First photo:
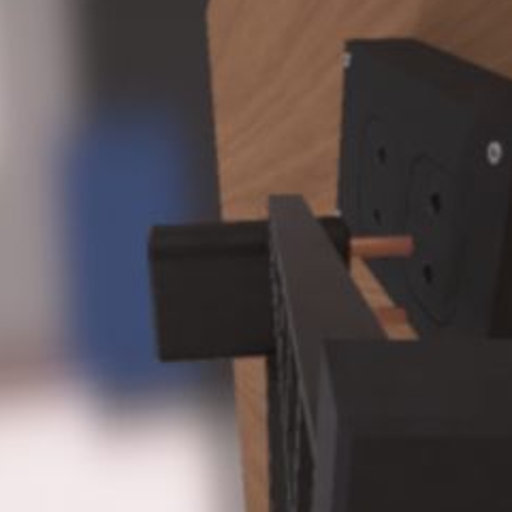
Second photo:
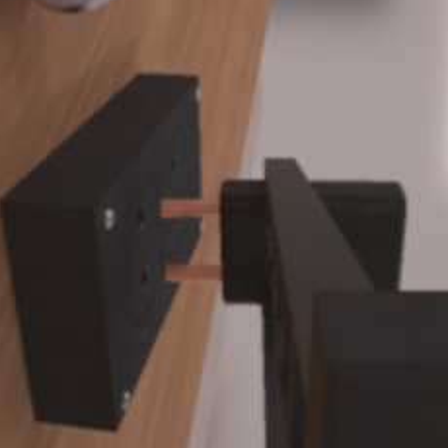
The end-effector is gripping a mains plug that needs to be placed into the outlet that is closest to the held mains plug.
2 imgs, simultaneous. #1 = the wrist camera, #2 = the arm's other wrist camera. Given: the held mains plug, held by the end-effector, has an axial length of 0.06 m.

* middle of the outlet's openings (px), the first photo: (430, 239)
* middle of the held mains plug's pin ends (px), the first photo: (408, 280)
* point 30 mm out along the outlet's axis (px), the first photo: (309, 249)
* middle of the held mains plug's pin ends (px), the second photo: (162, 240)
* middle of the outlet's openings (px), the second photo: (143, 249)
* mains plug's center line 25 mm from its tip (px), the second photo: (259, 242)
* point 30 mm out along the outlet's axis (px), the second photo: (252, 258)
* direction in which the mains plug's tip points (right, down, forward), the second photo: [-1.00, -0.01, 0.08]
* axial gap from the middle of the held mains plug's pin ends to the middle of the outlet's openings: 7.5 mm
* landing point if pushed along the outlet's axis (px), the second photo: (134, 238)
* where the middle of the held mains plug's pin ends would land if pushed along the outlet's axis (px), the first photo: (438, 278)

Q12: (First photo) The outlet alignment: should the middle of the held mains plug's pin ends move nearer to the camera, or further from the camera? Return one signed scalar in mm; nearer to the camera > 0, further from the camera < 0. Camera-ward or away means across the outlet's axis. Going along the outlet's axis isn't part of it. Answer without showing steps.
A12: -2.1

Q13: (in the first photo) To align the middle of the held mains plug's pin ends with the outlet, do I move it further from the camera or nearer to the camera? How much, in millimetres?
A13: 2.1 mm further

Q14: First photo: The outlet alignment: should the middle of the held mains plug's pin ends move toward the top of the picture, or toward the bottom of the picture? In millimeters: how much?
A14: 9.2 mm up

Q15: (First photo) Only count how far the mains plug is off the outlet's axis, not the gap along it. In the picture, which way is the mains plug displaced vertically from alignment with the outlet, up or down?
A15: Down

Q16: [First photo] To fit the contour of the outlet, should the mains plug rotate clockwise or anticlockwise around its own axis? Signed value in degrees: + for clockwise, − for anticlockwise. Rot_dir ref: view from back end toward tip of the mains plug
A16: -1

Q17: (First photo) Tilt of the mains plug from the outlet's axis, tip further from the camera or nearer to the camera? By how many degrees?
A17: 5° nearer

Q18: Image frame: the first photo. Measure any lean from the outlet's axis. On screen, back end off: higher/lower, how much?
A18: Higher, 2°

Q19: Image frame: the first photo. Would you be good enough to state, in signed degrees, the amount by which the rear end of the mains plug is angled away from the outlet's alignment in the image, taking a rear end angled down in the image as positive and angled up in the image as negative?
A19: -2°

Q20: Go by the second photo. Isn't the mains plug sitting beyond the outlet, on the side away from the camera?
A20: No

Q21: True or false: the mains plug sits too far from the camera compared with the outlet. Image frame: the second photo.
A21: False
